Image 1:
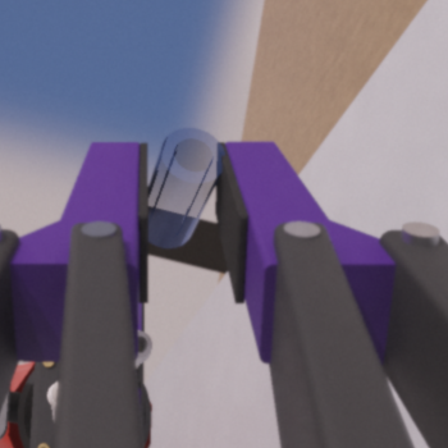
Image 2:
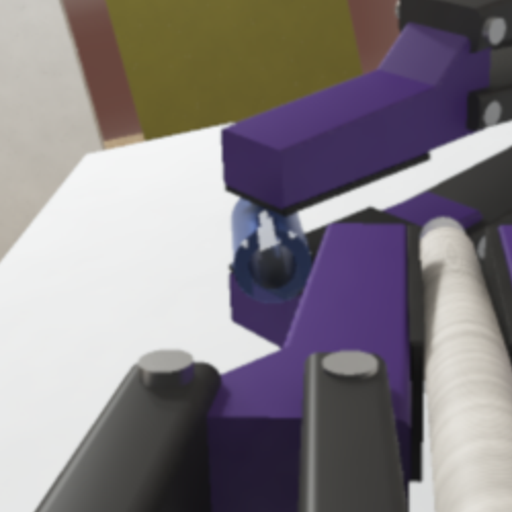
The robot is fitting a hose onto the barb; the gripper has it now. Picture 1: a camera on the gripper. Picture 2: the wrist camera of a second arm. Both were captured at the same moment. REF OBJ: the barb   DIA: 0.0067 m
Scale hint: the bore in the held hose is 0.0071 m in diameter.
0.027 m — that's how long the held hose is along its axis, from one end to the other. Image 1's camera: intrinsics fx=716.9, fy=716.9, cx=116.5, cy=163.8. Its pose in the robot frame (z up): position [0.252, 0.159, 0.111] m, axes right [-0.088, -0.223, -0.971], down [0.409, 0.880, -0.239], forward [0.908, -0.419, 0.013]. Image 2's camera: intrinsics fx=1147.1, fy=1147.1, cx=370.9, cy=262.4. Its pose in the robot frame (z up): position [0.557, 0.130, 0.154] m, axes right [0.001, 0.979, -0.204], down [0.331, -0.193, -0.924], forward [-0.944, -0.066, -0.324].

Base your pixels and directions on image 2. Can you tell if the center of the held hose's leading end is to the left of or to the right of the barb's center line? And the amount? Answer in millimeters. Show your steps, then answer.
Leading end at [272, 266], barb at [442, 236]
Gap along the axis ≈ 1.1 mm
Pushed straight on, it lands at [272, 268]
Its miss has a component of 170.1 px left
Scale that way ≈ 6.72 px/mm
Offset = 170.1 / 6.72 = 25.3 mm
Final answer: 25.3 mm left

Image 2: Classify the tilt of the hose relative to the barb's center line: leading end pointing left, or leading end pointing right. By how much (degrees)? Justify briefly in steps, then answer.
Leading end at [272, 266]
20 mm back along its center line: [266, 231]
If it were straight, that would be at [285, 240]
The difference has a component of 18.4 px left
At about 5.97 px/mm, that's 18.4 / 5.97 = 3.1 mm
Its back end leans asin(3.1 / 20) = 9° that way, so its leading end points right
Final answer: 9 degrees right

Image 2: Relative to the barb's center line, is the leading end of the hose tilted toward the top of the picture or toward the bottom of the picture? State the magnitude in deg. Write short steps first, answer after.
Leading end at [272, 266]
20 mm back along its center line: [266, 231]
If it were straight, that would be at [285, 240]
The difference has a component of 9.4 px toward the top of the picture
At about 5.88 px/mm, that's 9.4 / 5.88 = 1.6 mm
Its back end leans asin(1.6 / 20) = 5° that way, so its leading end points toward the bottom of the picture
Final answer: 5 degrees down

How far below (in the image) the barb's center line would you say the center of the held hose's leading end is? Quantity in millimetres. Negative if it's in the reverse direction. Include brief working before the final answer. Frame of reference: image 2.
Leading end at [272, 266], barb at [442, 236]
Gap along the axis ≈ 1.1 mm
Pushed straight on, it lands at [272, 268]
Its miss has a component of 33.1 px toward the bottom of the picture
Scale that way ≈ 6.58 px/mm
Offset = 33.1 / 6.58 = 5.0 mm
Final answer: 5.0
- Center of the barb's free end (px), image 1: [139, 344]
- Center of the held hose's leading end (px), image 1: [165, 223]
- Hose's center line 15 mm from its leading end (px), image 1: [179, 188]
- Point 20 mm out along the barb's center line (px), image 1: [166, 326]
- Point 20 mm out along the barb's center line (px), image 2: [437, 212]
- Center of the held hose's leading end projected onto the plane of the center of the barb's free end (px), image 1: [164, 224]

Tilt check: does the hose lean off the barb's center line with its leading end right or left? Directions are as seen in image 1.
Right
